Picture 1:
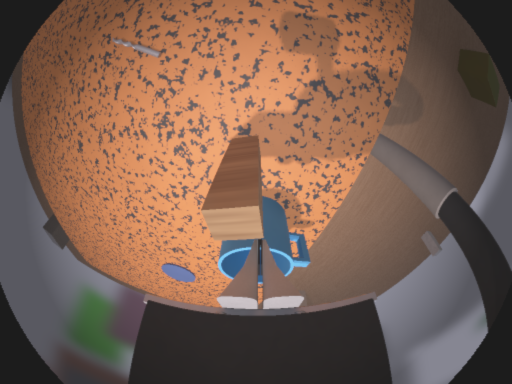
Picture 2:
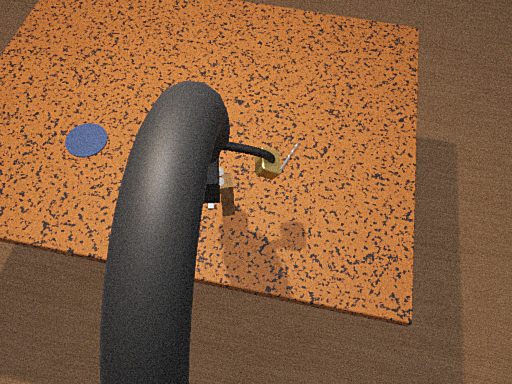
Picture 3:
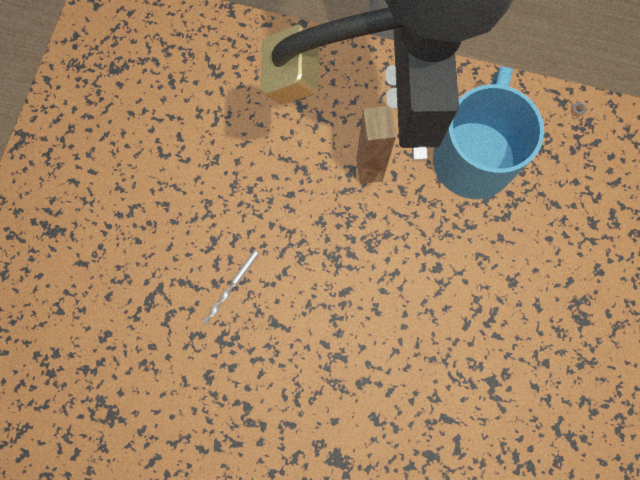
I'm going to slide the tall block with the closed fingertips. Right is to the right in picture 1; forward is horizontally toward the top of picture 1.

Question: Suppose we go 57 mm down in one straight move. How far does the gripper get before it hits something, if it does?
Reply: About 18 mm
